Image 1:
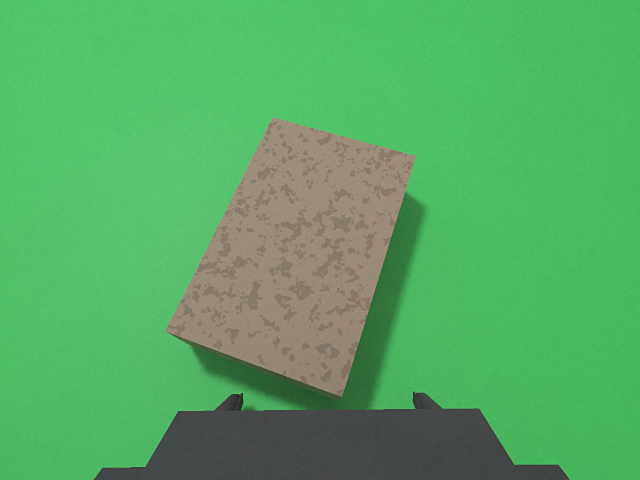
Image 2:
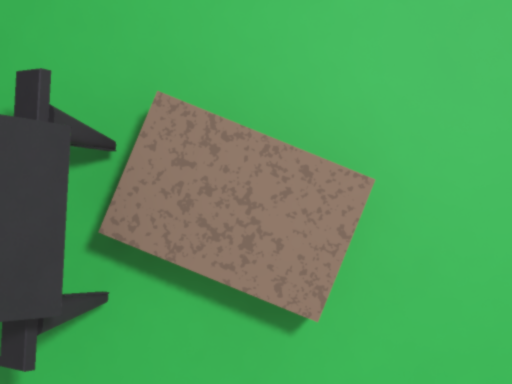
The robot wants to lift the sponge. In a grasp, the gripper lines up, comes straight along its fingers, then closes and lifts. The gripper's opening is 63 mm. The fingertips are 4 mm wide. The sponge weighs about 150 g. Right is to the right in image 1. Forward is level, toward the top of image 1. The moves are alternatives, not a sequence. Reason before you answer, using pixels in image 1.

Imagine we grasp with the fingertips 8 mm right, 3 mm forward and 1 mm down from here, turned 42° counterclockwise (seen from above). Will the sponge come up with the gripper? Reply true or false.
Open fingertips: [284, 451] and [404, 330]
Their height above the table: 8 mm
Way in: clear.
The fingers overlap it by 4 mm from their tips.
They meet a corner or a slope.
That's too steep for friction to hold.
Answer: false

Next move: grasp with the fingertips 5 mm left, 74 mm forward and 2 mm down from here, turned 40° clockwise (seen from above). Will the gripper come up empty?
Open fingertips: [263, 184] and [370, 263]
Their height above the table: 7 mm
Way in: a finger hits the sponge at [349, 276].
Answer: Yes.

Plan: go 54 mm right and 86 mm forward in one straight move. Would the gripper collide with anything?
Path of the gripper's tip: [327, 397] to [445, 196]
Height above the table: 9 mm to 9 mm
After 10 mm, a finger hits the sponge at [258, 368].
Answer: Yes.

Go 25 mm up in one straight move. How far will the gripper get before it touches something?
Path of the gripper's tip: [327, 397] to [327, 392]
Height above the table: 9 mm to 34 mm
Nothing is in the way.
Answer: All the way
